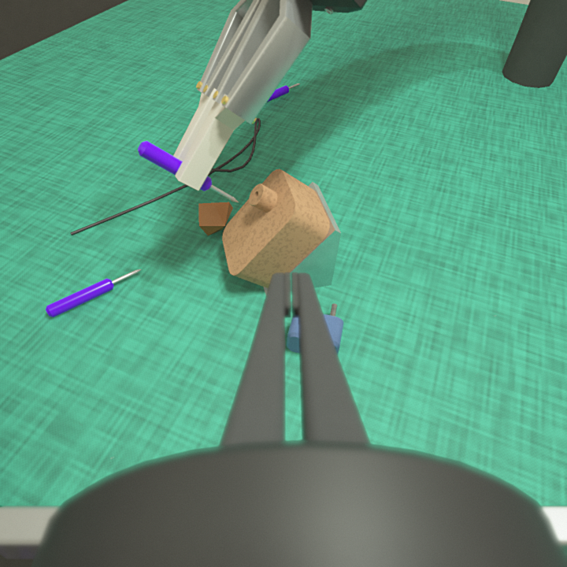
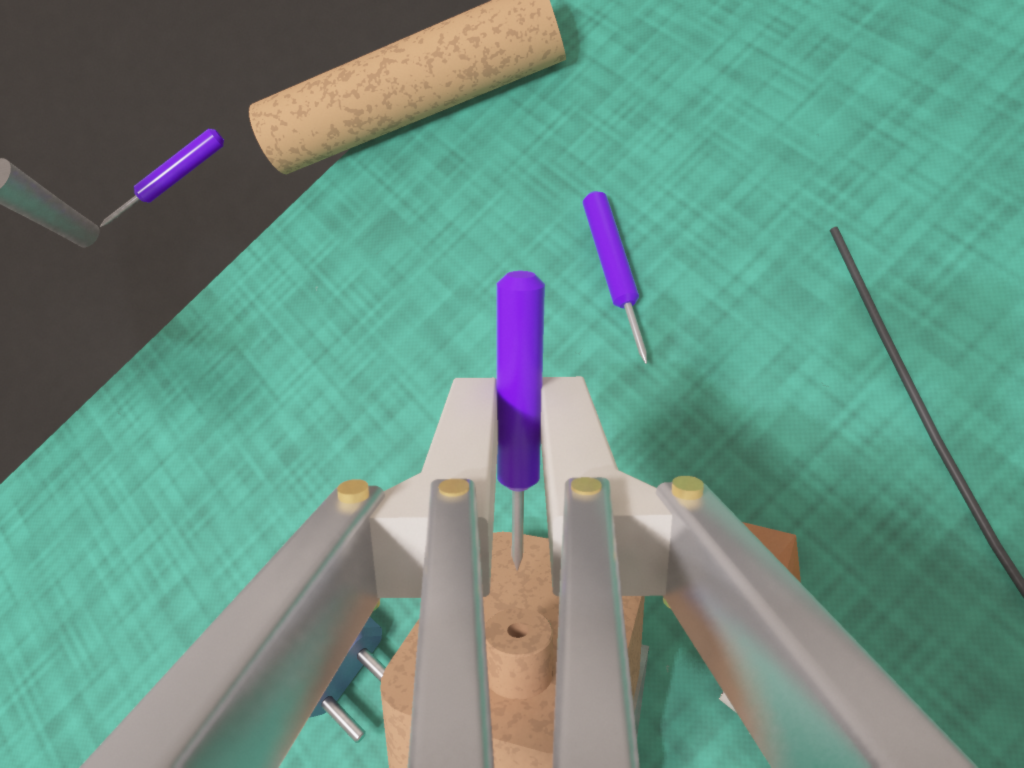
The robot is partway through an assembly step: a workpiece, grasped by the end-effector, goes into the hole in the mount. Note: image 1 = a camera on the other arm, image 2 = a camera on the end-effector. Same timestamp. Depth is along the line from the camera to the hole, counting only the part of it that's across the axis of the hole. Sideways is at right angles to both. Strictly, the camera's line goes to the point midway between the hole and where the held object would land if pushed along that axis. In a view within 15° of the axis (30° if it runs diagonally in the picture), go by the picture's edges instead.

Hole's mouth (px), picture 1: (256, 194)
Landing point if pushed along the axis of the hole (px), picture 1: (248, 207)

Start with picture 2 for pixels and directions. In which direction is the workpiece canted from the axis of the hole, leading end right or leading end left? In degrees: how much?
1 degree left
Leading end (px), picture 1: (238, 202)
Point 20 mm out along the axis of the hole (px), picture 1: (233, 182)

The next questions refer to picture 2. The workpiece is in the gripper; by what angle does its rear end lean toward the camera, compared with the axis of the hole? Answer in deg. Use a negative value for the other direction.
+2
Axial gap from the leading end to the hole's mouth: 9.1 mm
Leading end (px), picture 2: (517, 569)
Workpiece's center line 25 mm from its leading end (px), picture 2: (518, 481)
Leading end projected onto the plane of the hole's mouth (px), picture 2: (517, 600)
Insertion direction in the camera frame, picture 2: [0.01, 0.93, 0.37]

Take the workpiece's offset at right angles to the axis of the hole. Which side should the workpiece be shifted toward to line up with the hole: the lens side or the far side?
the lens side

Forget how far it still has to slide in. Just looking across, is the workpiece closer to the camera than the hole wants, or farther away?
farther away
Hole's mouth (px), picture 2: (517, 630)
